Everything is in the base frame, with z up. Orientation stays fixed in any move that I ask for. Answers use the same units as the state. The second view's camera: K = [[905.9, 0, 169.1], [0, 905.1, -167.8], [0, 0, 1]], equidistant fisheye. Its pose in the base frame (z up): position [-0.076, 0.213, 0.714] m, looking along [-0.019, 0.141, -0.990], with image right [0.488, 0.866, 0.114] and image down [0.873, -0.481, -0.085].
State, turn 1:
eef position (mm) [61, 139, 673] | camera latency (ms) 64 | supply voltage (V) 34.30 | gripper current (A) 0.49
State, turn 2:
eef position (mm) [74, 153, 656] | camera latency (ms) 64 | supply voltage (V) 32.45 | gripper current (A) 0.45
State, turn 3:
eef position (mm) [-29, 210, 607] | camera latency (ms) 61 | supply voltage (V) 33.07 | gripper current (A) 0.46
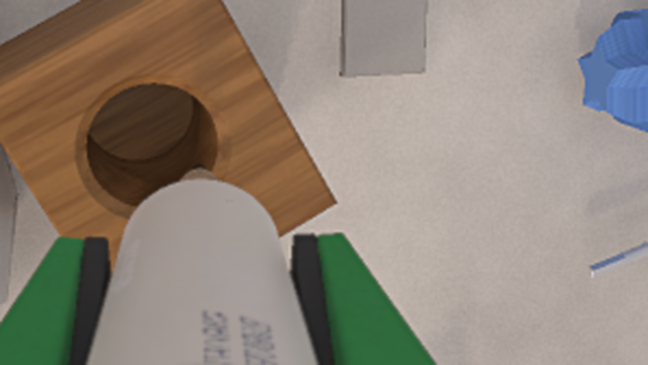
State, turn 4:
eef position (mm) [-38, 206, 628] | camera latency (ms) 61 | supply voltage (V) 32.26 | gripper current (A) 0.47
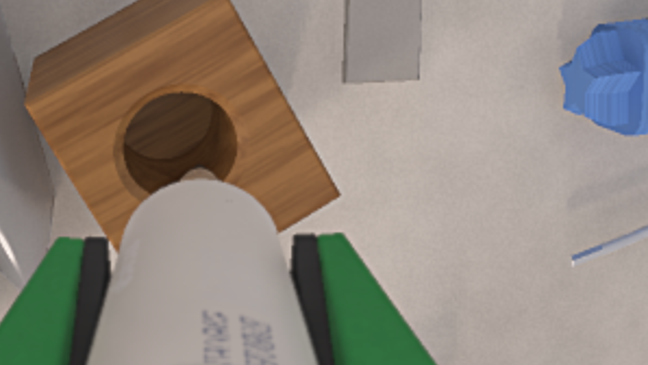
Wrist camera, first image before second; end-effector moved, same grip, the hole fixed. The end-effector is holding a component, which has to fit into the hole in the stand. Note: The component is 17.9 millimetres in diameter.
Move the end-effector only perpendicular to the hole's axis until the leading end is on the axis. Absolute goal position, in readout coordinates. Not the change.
[-36, 205, 628]
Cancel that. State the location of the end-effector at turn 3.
[-29, 210, 607]
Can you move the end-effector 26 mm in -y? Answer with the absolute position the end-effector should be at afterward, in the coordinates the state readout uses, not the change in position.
[-38, 180, 628]
